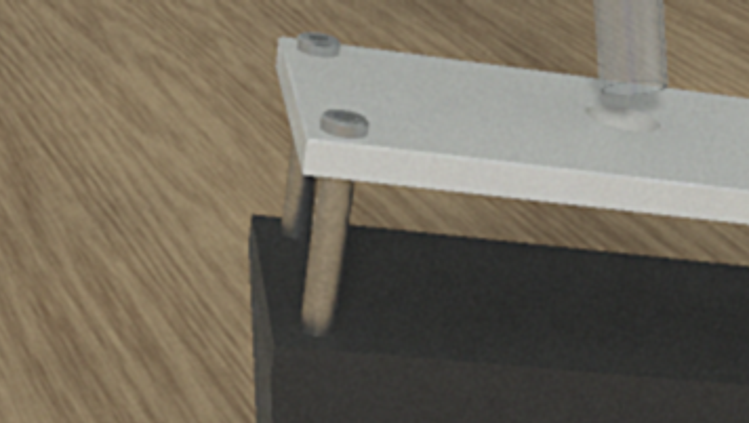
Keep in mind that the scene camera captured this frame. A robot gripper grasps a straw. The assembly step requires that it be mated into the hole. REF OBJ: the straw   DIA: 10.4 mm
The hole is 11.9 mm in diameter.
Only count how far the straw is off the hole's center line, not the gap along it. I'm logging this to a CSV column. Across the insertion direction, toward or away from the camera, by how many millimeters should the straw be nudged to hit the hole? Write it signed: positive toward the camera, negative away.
-2
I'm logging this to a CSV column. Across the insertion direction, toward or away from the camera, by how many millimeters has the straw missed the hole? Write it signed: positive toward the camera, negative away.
2
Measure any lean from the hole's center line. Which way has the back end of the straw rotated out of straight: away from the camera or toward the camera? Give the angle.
Away from the camera, 3°
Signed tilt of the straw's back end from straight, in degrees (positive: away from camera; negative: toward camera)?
+3°
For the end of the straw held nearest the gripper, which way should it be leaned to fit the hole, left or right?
right
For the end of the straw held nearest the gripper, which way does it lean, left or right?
left
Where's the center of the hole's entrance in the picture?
(623, 118)
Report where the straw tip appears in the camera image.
(634, 87)
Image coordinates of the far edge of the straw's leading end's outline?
(635, 81)
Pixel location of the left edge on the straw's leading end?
(600, 90)
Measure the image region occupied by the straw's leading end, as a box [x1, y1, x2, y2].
[600, 80, 667, 95]
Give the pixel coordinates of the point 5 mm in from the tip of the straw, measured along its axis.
(631, 54)
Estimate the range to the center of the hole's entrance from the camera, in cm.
28.8 cm
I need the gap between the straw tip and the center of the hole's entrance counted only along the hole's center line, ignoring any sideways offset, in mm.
5
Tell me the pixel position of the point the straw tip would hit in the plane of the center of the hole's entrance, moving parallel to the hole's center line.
(626, 122)
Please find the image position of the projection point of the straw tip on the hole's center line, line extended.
(630, 84)
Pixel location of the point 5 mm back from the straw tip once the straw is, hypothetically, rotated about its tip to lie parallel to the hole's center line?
(640, 55)
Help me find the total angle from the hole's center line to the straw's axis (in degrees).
16
